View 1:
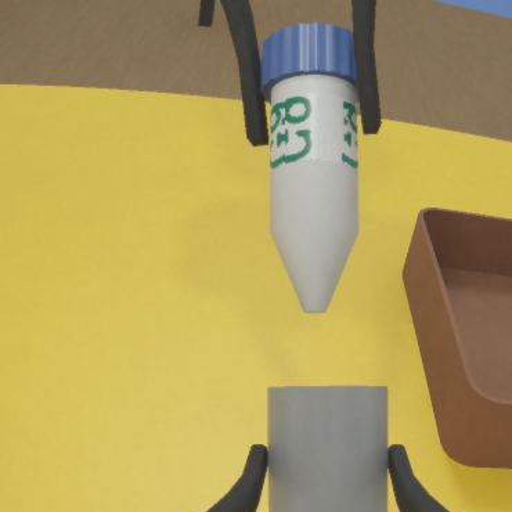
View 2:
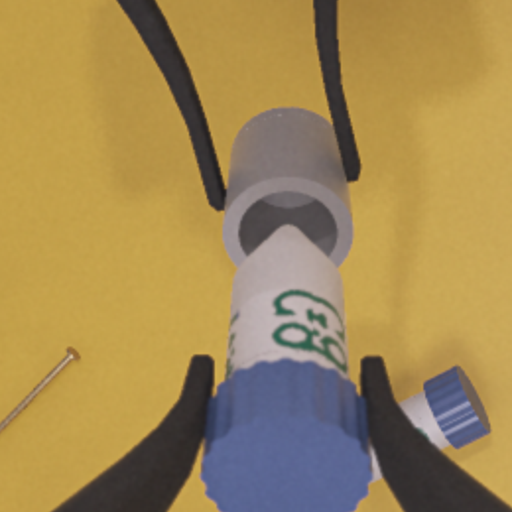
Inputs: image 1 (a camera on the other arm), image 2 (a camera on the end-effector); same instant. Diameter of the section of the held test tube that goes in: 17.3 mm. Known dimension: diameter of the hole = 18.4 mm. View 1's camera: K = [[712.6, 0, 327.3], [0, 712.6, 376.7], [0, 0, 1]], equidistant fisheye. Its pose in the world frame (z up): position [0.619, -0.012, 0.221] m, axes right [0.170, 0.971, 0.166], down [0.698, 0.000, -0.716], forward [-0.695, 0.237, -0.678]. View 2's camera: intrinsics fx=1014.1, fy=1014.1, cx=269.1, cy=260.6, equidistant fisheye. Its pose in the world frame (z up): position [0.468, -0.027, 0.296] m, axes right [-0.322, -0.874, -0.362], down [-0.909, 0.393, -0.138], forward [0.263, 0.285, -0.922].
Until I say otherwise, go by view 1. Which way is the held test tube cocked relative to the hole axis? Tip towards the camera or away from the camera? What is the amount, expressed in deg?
0.0 deg
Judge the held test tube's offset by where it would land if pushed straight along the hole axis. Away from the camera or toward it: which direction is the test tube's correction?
Away from the camera.
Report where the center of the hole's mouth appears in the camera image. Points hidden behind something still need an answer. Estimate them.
(327, 387)
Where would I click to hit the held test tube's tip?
(314, 312)
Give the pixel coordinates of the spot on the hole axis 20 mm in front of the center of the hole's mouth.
(326, 288)
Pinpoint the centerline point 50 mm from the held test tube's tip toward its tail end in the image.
(313, 72)
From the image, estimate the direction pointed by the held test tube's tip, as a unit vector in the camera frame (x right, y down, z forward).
[0.01, 1.00, -0.03]
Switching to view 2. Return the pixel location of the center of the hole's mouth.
(288, 234)
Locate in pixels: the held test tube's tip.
(288, 235)
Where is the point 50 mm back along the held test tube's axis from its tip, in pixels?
(286, 445)
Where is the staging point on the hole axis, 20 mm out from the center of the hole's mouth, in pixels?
(287, 298)
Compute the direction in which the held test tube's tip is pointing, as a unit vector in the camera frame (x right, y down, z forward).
[0.02, -0.56, 0.83]
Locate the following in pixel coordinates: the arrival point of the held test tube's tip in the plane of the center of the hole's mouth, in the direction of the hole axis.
(288, 193)
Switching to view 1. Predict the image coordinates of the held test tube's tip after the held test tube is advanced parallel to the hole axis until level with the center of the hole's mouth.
(315, 386)
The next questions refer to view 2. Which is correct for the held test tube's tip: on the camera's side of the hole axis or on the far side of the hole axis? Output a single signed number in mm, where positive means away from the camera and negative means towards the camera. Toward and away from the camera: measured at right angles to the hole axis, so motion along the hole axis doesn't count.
-9
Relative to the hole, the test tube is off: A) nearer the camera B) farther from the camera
A
